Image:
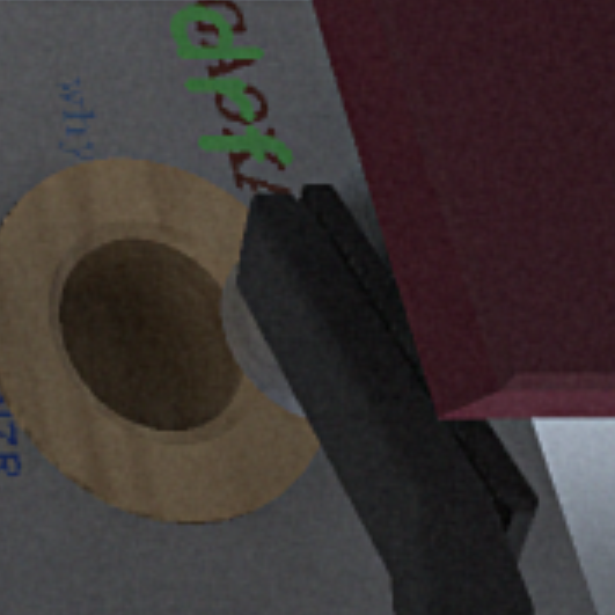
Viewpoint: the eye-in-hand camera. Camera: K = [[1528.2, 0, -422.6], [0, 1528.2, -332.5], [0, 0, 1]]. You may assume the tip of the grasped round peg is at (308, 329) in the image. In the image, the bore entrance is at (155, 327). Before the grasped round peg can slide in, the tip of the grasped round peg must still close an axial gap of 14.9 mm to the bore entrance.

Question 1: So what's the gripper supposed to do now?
Move the grasped round peg 0.37 cm left and 0.35 cm up in the image. Then slide it straight in.

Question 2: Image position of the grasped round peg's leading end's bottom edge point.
(333, 422)

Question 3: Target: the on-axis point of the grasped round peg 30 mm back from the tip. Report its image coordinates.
(573, 162)

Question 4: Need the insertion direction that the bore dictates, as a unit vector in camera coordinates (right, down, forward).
[0.00, 0.59, 0.81]

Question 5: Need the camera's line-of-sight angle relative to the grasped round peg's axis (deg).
27°

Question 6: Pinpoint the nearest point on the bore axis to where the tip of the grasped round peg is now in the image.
(230, 268)

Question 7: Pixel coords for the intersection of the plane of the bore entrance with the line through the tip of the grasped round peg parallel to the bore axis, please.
(222, 382)
